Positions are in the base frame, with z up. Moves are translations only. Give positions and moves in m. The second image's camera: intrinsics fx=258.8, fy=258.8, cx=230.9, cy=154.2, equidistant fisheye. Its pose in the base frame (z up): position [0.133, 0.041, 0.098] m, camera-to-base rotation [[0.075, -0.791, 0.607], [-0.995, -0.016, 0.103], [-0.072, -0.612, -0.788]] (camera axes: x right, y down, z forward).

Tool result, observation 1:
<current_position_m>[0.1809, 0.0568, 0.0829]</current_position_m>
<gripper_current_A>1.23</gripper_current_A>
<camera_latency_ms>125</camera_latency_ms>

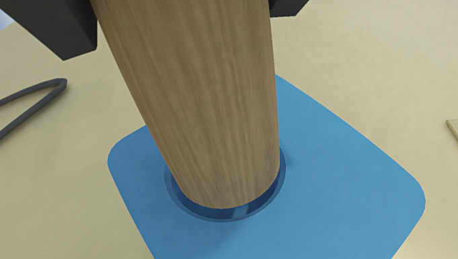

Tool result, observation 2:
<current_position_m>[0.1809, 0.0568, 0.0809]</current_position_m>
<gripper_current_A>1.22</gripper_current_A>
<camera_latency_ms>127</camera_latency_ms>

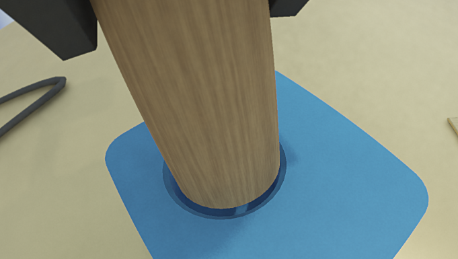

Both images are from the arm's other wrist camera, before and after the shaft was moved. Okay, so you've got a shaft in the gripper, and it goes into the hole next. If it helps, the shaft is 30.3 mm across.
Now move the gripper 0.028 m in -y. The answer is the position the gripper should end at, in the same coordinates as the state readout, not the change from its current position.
[0.1809, 0.0288, 0.0809]

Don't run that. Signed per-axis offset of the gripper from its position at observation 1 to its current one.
[0.0000, 0.0000, -0.0020]

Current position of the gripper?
[0.1809, 0.0568, 0.0809]
